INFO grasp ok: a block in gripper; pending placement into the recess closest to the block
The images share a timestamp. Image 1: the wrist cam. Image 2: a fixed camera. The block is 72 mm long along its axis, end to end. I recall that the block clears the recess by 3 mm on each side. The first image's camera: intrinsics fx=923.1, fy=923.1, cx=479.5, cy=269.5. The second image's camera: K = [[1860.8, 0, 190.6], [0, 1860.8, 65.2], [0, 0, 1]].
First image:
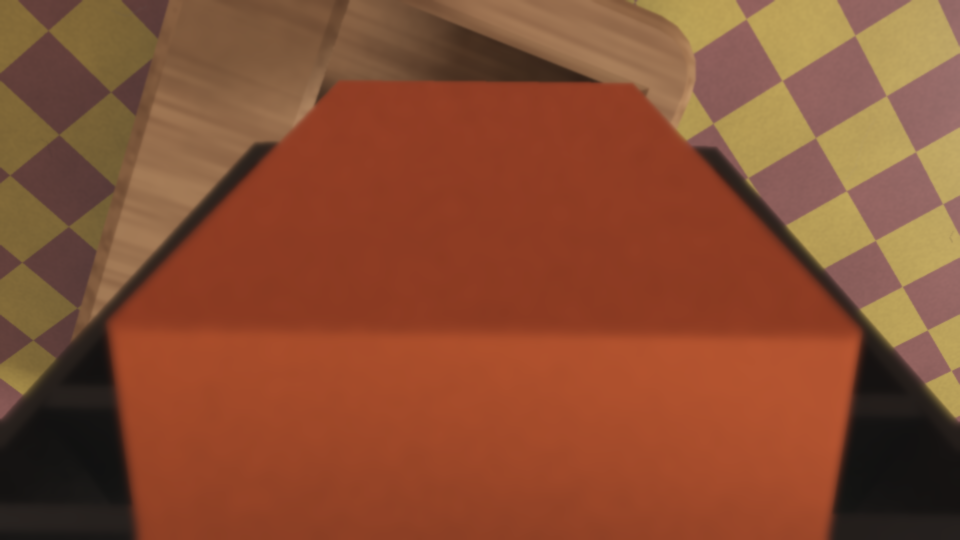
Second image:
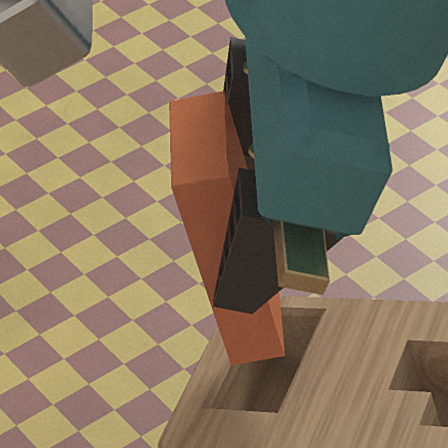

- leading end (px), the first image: (485, 145)
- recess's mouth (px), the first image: (470, 116)
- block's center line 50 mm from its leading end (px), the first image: (483, 303)
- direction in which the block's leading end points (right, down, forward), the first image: [0.01, -0.35, 0.94]
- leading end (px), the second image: (254, 316)
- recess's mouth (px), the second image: (265, 357)
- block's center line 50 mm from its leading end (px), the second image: (216, 195)
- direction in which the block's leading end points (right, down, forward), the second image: [0.23, 0.75, 0.62]
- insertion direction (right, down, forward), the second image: [0.27, 0.82, 0.51]
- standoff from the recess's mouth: 15.9 mm
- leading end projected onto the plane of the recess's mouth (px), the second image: (268, 356)
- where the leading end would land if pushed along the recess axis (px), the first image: (470, 124)
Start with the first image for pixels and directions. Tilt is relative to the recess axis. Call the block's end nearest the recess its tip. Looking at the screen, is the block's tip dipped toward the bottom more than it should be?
No
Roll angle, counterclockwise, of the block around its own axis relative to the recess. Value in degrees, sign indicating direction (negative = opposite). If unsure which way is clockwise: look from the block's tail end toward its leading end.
21.2
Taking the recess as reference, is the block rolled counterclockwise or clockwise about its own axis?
counterclockwise
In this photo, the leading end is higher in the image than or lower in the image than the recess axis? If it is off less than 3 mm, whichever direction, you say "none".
none
